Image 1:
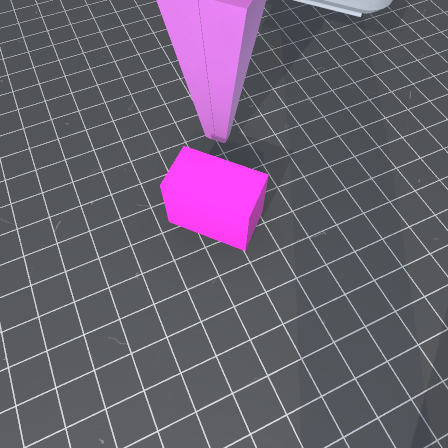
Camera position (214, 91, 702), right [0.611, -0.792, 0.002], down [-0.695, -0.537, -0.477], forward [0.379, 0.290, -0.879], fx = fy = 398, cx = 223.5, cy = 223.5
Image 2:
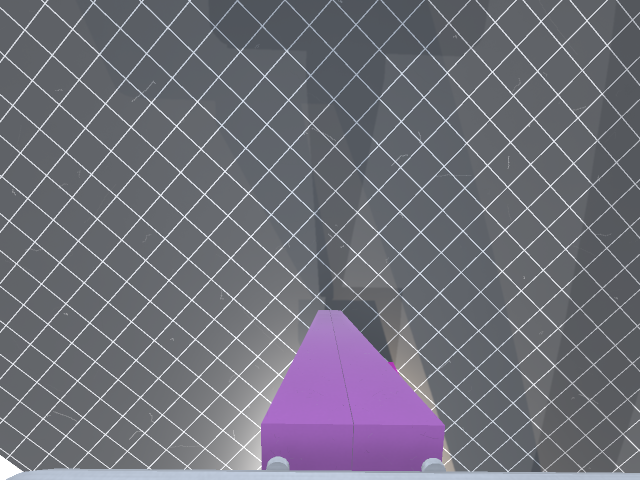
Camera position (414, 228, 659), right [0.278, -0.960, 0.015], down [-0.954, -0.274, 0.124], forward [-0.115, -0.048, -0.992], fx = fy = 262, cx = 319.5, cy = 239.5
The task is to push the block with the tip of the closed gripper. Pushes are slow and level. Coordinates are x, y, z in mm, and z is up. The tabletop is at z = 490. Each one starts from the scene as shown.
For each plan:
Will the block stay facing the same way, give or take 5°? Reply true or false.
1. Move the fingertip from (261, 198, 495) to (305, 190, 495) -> false
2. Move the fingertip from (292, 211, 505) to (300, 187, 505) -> true
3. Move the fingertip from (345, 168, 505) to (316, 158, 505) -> false
